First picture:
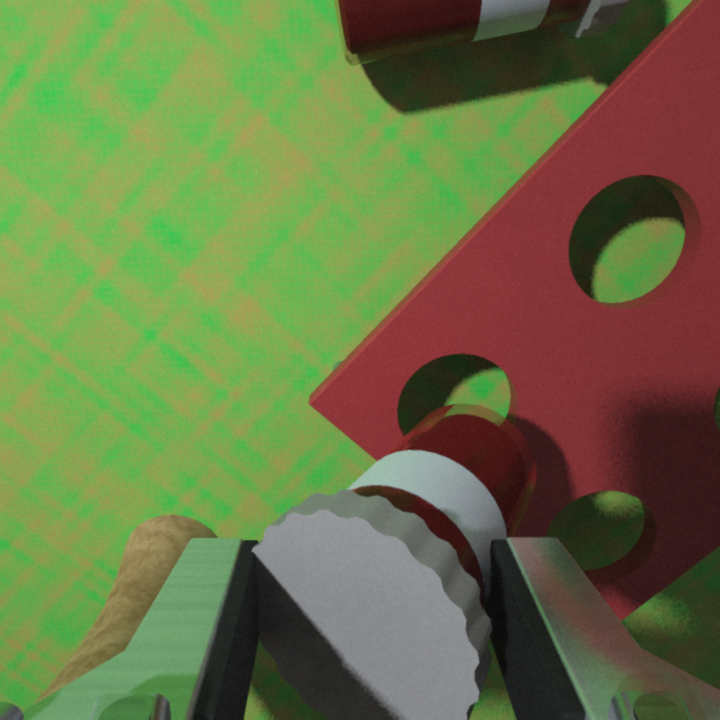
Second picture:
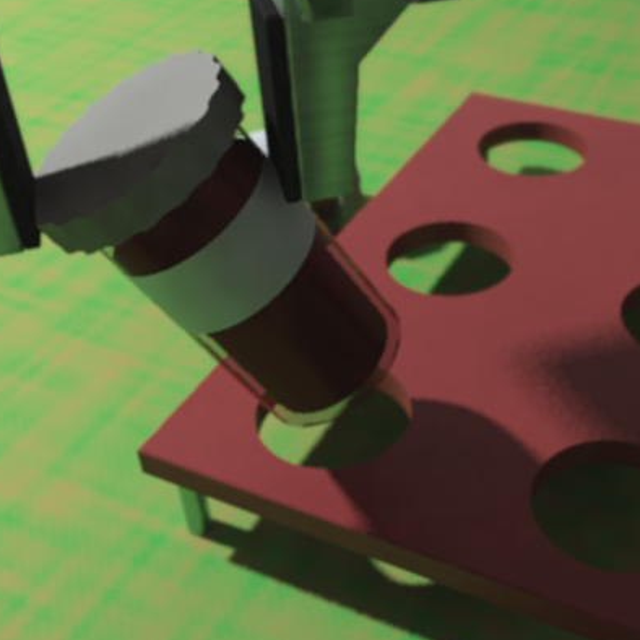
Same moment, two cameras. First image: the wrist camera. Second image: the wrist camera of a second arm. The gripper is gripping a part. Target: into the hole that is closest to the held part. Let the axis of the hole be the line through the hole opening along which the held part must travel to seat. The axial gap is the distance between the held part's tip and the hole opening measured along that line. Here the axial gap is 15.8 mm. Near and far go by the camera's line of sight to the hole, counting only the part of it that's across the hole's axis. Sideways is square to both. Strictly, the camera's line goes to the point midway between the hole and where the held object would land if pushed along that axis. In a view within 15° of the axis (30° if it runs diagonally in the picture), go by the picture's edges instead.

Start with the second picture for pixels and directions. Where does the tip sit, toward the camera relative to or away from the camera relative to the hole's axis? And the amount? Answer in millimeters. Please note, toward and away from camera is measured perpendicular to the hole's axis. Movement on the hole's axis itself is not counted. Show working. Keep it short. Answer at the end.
The second picture: tip at (335, 362), hole at (333, 410)
The first picture: tip at (471, 462), hole at (457, 410)
Let g be the gap along the axis, d the offset away from the second picture's camera, and s the offset to the right in the second picture
s ≈ 1.1 mm
In the second picture it looks 8.1 mm out along the axis: 0.72 g + 0.69 d = 8.1
In the first picture it looks 11.1 mm out along the axis: 0.45 g - 0.71 d + 0.54 s = 11.1
Solving: g = 15.8 mm, d = -4.8 mm
Final answer: 4.8 mm toward

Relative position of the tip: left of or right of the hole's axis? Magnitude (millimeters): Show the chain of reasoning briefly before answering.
Tip at (335, 362), hole at (333, 410)
Gap along the axis ≈ 15.8 mm
Pushed straight in, it lands at (341, 428)
Its miss has a component of 6.0 px right
Scale that way ≈ 5.52 px/mm
Offset = 6.0 / 5.52 = 1.1 mm
Final answer: 1.1 mm right

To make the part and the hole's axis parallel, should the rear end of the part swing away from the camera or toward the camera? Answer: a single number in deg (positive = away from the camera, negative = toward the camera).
3

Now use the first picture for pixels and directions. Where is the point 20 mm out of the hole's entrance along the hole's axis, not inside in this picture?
(476, 451)

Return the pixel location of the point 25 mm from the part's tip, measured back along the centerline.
(430, 520)

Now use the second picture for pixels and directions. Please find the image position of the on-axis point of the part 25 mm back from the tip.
(247, 269)

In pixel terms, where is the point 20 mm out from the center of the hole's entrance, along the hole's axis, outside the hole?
(325, 326)

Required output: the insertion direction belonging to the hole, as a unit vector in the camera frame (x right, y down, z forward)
[0.02, 0.78, 0.62]

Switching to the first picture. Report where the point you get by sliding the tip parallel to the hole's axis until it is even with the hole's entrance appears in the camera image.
(457, 429)

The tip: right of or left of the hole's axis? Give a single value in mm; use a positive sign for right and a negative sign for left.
-2.0

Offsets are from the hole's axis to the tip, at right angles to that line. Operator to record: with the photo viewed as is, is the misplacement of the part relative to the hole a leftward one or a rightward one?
Leftward

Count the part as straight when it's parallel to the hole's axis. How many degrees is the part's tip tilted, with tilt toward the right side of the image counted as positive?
25°
